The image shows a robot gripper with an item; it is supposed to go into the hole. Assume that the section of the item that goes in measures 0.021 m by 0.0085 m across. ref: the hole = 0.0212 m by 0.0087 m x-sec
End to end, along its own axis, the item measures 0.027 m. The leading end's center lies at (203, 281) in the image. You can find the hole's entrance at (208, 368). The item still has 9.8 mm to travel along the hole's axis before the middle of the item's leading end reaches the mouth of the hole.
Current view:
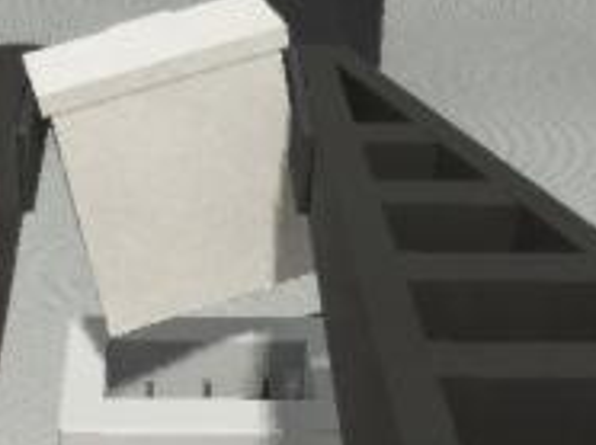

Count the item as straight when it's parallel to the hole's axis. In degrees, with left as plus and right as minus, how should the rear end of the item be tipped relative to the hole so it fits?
-11°

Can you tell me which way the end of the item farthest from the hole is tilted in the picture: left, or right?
Left

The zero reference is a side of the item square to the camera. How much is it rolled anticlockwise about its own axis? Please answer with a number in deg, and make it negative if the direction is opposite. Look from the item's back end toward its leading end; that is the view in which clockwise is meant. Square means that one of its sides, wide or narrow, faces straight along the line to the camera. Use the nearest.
9

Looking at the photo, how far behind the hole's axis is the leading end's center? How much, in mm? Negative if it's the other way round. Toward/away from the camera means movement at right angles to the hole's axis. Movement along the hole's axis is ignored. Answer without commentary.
2

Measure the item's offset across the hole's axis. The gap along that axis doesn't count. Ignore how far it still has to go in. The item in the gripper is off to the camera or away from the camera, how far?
Away from the camera, 2 mm.

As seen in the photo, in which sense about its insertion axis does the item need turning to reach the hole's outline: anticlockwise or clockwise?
clockwise

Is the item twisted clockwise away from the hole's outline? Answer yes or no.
No

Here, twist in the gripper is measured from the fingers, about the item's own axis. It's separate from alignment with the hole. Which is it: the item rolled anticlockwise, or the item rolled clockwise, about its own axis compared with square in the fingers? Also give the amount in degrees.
15 deg anticlockwise

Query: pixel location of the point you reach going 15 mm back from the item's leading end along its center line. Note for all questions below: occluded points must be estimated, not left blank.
(175, 156)

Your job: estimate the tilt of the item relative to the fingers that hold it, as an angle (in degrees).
90

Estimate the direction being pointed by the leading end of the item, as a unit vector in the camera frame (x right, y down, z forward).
[0.19, 0.86, 0.47]

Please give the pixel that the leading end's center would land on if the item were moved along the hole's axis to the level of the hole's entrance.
(201, 356)
